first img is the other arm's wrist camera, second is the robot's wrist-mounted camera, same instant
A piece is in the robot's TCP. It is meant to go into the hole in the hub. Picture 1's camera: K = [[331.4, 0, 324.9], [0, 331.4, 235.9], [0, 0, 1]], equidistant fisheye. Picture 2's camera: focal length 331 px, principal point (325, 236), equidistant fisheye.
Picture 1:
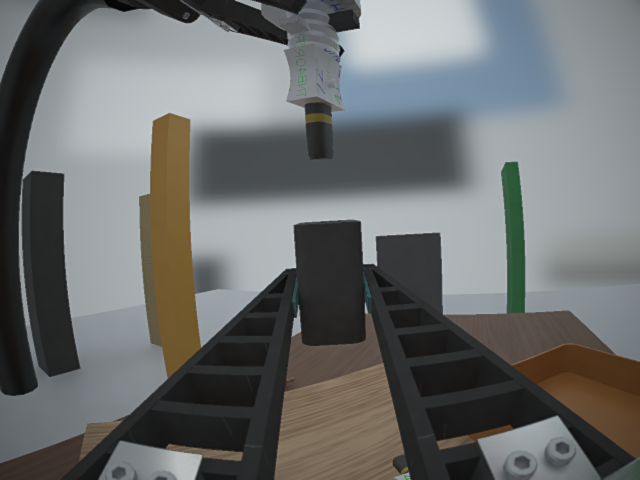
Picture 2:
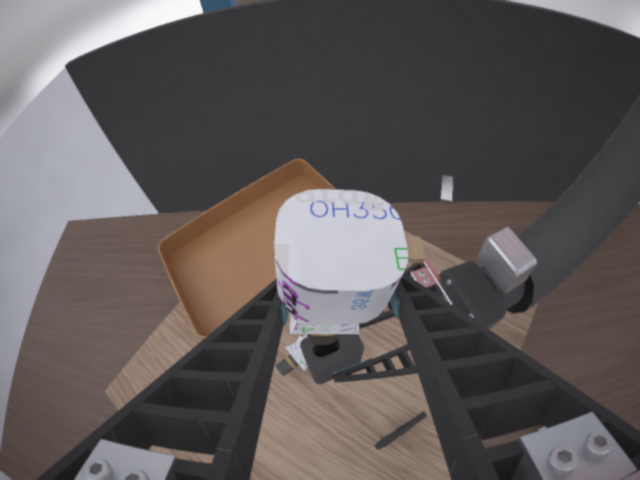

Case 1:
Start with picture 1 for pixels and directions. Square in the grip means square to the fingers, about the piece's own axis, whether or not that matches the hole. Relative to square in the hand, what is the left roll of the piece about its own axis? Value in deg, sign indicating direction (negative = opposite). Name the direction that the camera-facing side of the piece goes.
0
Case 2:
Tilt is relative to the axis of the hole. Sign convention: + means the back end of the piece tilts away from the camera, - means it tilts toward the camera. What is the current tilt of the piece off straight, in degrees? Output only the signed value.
-7
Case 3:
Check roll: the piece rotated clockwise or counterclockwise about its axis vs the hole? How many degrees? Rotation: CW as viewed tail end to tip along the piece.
clockwise, 21°
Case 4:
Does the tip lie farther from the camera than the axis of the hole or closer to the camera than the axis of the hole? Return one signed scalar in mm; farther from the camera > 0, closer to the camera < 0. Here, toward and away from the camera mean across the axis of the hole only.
2.9
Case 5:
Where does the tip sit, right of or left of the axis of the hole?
left
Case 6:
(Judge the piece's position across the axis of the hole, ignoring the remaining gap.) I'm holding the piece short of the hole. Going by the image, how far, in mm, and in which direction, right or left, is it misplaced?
1.6 mm, left
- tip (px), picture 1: (321, 159)
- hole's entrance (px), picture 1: (329, 221)
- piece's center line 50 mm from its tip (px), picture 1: (314, 45)
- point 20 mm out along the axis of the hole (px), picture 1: (326, 171)
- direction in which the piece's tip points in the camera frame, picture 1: [0.06, 0.98, 0.19]
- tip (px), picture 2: (321, 338)
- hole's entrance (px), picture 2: (326, 347)
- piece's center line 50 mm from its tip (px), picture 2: (329, 295)
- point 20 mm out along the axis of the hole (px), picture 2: (325, 337)
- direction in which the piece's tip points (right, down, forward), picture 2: [-0.08, 0.62, 0.78]
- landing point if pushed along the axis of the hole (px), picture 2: (323, 351)
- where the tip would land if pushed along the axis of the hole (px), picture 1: (325, 221)
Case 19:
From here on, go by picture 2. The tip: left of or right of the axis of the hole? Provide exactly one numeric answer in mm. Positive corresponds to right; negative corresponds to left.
-2.3
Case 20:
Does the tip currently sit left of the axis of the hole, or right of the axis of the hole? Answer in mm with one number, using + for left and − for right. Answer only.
2.3
